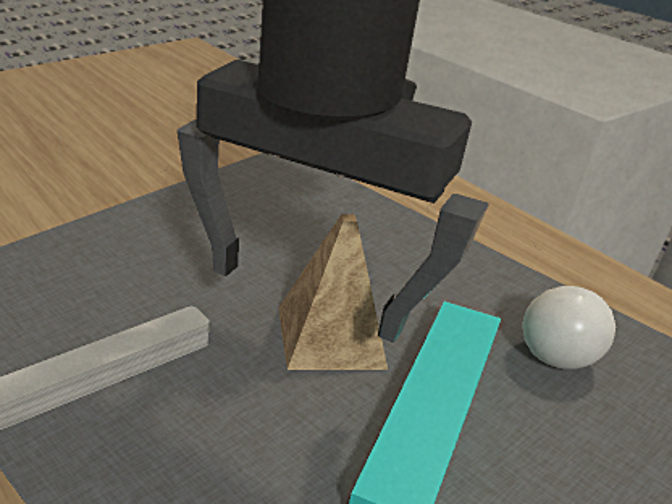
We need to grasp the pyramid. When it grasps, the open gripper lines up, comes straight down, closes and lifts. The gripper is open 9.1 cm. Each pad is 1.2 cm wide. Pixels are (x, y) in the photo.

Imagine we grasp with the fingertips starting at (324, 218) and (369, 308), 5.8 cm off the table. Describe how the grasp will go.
It's held firmly, and lifts cleanly.
